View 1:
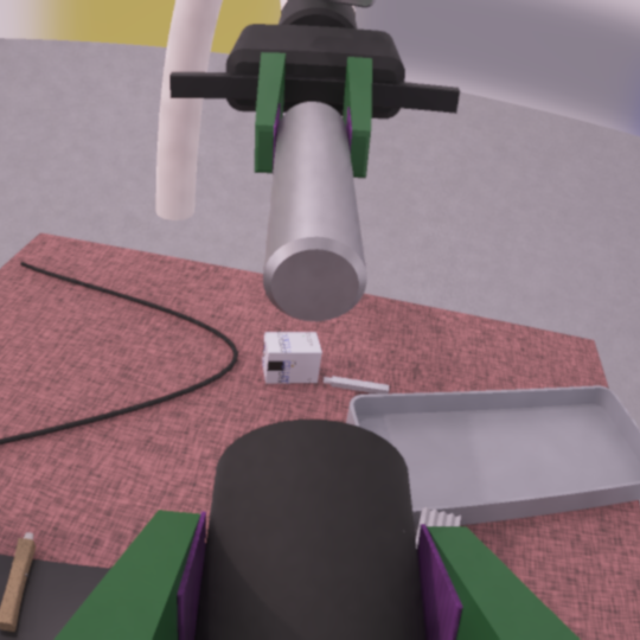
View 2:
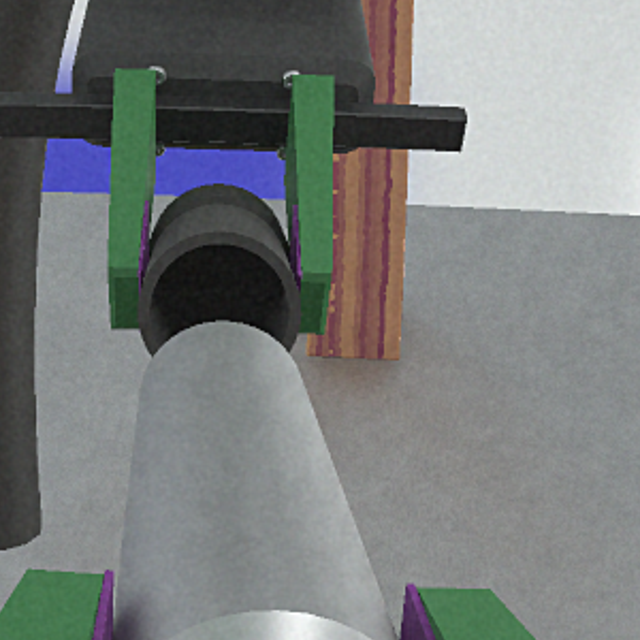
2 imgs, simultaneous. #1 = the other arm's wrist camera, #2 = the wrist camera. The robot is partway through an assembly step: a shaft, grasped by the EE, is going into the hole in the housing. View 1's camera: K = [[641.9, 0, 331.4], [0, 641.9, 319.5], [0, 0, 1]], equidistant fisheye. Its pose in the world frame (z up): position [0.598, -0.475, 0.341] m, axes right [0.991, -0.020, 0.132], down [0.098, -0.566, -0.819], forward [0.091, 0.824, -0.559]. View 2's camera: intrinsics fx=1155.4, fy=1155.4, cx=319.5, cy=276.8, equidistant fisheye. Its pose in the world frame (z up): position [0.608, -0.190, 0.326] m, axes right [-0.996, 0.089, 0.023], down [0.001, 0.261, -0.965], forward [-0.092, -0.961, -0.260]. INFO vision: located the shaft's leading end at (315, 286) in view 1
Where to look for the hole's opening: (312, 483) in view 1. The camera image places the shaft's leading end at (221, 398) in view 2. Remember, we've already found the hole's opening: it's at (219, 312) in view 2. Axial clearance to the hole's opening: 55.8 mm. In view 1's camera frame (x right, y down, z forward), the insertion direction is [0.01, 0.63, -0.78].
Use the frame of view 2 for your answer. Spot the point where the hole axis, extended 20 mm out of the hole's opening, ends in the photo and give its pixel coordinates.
(220, 337)
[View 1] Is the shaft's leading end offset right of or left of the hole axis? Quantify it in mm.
0.0 mm
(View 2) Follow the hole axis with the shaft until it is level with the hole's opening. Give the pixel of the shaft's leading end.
(219, 315)
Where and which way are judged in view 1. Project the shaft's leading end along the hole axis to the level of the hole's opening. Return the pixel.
(311, 485)
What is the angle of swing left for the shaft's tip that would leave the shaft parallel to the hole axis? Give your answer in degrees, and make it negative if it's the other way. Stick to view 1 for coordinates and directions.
1
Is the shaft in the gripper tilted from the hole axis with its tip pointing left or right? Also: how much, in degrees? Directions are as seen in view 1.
1 deg right
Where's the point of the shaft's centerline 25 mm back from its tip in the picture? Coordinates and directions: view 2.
(228, 455)
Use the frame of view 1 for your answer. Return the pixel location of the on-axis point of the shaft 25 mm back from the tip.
(313, 230)
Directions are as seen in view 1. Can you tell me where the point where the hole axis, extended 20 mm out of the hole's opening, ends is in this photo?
(313, 397)
